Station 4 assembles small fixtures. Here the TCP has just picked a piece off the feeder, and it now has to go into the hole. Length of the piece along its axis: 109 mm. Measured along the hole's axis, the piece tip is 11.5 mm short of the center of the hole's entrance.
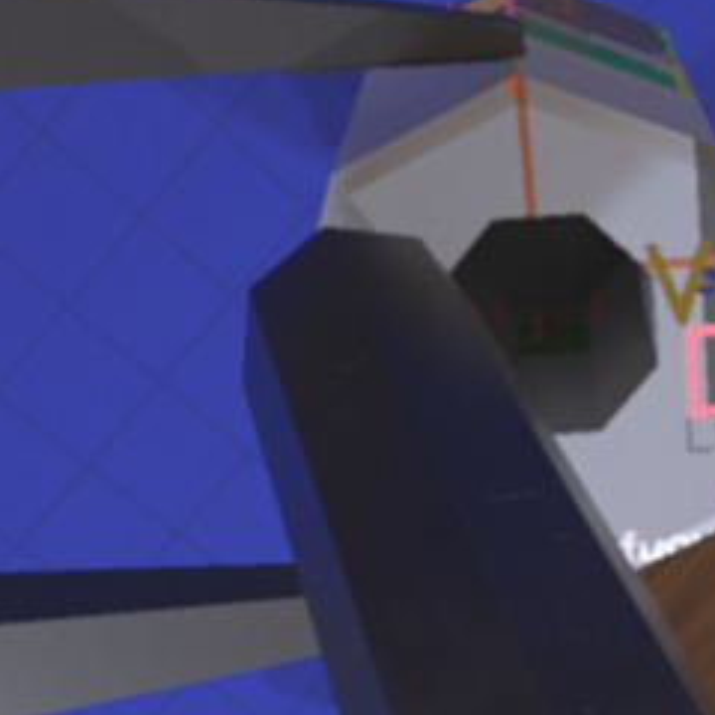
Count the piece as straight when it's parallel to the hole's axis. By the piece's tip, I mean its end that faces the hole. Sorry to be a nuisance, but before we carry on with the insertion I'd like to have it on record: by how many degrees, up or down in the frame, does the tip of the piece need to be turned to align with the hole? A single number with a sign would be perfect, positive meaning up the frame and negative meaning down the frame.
-3°

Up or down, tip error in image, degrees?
Up 3°

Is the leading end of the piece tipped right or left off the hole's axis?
left

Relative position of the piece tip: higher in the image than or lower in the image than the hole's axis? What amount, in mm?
1.8 mm higher

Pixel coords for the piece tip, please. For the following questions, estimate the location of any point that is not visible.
(360, 345)

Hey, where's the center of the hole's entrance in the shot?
(548, 328)

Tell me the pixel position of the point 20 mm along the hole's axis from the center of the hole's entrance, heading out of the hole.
(552, 383)

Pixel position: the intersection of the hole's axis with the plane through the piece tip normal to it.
(550, 358)

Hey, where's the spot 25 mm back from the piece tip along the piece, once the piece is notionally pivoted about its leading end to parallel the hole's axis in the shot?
(343, 421)

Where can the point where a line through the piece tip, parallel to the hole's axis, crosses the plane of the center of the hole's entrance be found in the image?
(366, 315)
